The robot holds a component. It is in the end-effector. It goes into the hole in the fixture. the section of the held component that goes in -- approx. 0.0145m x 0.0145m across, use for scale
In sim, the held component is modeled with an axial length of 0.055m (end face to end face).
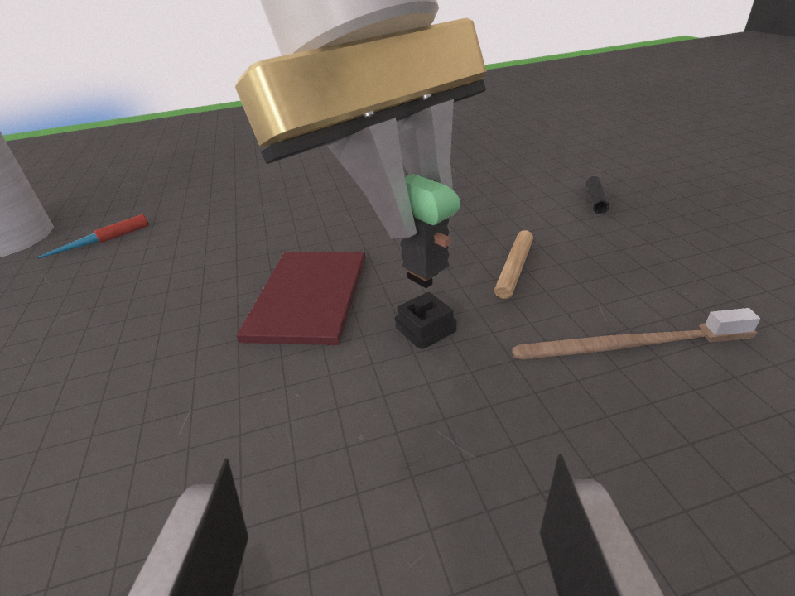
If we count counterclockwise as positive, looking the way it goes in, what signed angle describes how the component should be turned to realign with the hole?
-8.1°
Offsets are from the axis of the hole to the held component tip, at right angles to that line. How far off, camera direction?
1.9 mm too close to the camera.
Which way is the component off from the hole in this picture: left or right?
right
